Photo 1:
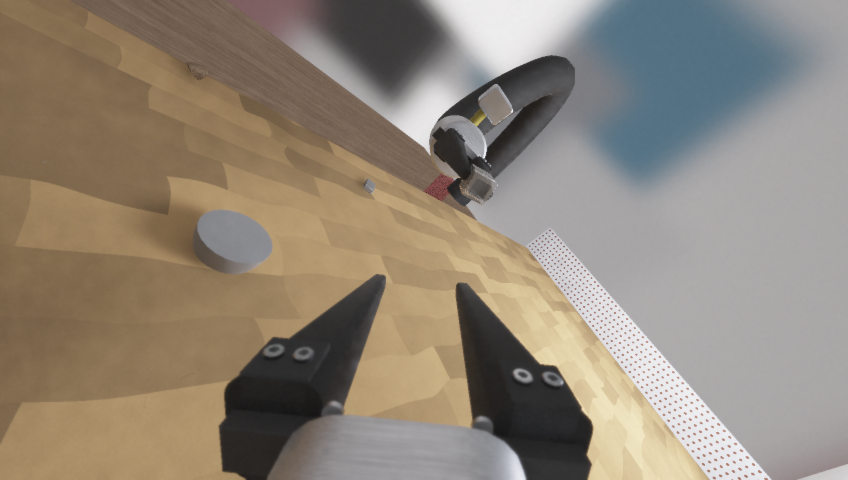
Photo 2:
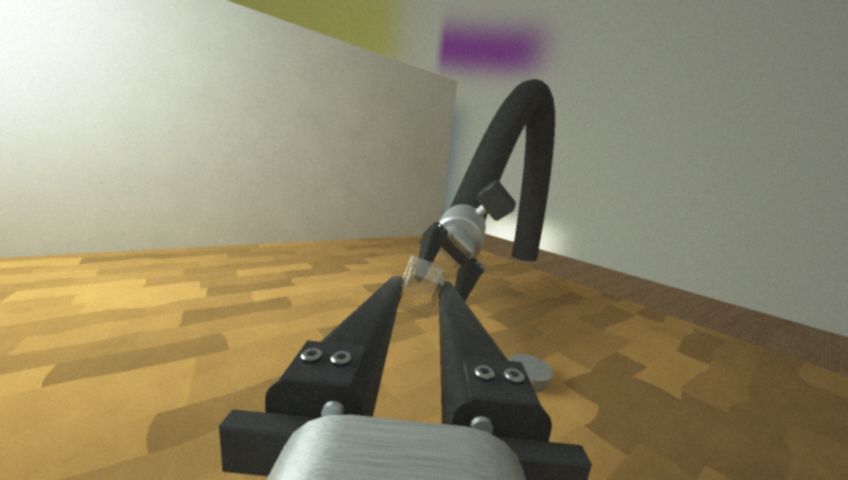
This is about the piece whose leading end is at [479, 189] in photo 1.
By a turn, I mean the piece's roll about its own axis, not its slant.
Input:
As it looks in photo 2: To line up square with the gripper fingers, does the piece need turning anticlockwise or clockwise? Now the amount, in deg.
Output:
anticlockwise, 15 degrees

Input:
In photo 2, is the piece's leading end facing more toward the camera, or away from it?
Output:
away

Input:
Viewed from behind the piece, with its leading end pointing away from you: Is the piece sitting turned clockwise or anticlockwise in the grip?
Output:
clockwise
